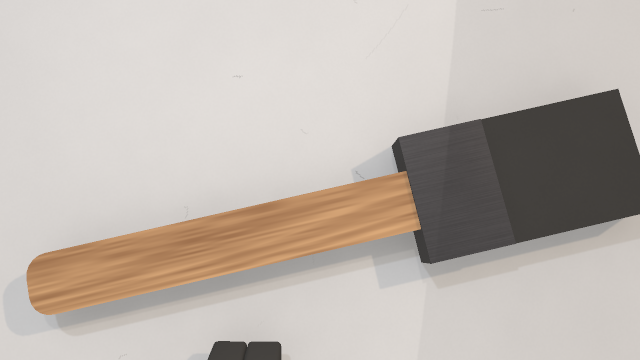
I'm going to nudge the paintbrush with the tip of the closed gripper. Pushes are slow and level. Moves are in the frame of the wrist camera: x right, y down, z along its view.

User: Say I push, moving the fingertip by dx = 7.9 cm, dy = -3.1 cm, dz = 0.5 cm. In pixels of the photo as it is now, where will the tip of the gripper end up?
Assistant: (506, 249)

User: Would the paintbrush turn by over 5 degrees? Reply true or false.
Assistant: false

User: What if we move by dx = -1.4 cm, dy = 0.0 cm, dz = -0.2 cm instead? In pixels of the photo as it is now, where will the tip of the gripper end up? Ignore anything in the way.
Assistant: (197, 358)
